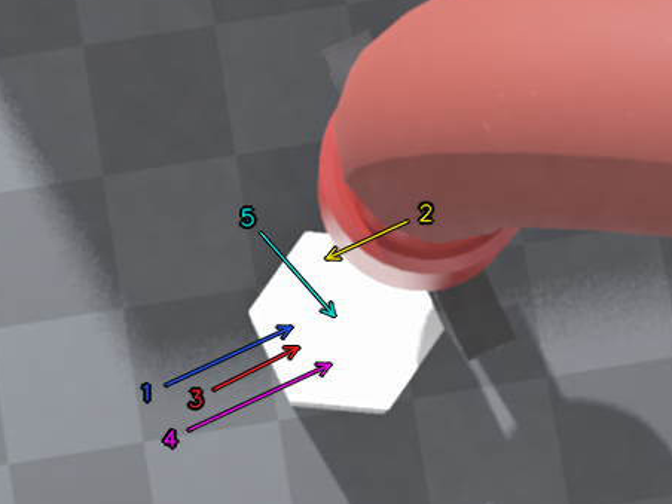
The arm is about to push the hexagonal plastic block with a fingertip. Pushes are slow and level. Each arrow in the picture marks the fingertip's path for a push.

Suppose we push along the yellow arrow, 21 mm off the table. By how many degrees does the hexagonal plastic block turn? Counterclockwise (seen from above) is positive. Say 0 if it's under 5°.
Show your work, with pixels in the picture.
The push goes from (407, 221) to (327, 258).
In the picture, it goes mostly left.
The center of mass is at (345, 325).
The push's line passes above the center of mass.
Pushing left, above the center of mass, turns it counterclockwise.
Answer: 22
